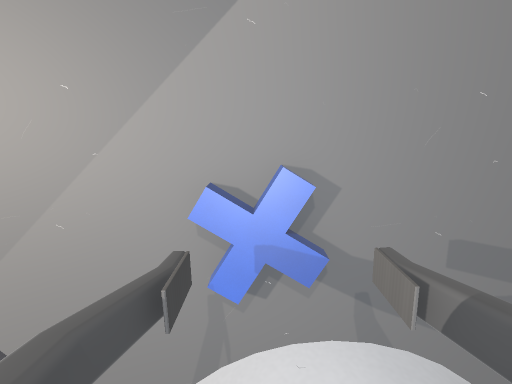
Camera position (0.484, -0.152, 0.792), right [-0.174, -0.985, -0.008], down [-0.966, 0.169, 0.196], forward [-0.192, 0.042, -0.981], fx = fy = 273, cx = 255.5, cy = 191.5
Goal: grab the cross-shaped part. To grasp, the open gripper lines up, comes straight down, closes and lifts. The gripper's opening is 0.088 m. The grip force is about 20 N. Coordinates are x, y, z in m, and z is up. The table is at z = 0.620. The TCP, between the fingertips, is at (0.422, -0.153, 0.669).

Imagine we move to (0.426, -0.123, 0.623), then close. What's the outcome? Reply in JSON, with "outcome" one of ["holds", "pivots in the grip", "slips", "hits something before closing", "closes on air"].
{"outcome": "hits something before closing"}

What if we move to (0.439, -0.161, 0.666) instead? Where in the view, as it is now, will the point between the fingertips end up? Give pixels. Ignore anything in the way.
(292, 227)

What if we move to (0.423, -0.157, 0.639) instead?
(283, 240)

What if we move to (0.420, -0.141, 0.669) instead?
(257, 274)

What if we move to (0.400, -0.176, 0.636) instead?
(318, 267)

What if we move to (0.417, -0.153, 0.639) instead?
(278, 249)

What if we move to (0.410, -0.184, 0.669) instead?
(347, 279)

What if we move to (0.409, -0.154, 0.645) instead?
(283, 268)
